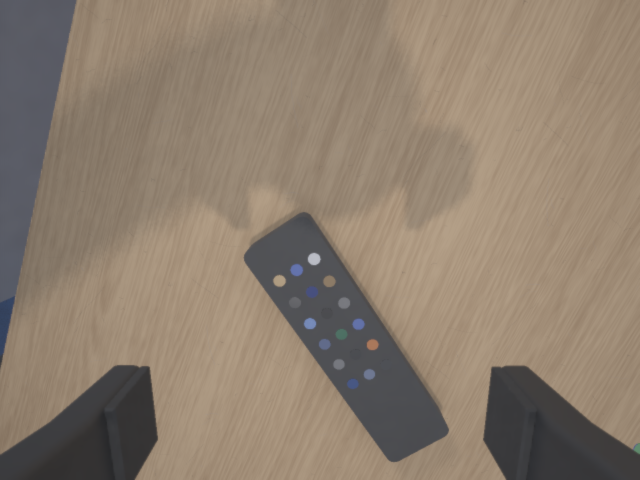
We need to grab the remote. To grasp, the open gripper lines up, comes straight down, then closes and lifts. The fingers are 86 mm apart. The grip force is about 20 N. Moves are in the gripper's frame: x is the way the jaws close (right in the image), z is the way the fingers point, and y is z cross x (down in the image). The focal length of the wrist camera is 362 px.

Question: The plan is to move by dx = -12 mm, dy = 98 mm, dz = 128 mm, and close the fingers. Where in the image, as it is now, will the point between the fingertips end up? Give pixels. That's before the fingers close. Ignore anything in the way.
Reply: [303, 405]

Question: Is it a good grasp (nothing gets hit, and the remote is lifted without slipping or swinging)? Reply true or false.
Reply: false

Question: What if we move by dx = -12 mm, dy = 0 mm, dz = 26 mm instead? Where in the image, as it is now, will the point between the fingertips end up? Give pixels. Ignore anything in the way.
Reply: [284, 350]

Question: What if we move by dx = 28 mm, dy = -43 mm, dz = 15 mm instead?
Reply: [421, 230]

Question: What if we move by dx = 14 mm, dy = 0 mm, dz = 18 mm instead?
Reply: [364, 364]

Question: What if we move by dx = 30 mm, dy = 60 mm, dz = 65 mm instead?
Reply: [385, 423]

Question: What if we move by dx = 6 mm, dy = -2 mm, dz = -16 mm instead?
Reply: [347, 447]

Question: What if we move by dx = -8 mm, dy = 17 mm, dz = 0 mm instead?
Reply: [289, 457]

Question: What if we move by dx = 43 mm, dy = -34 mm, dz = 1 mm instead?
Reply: [501, 276]
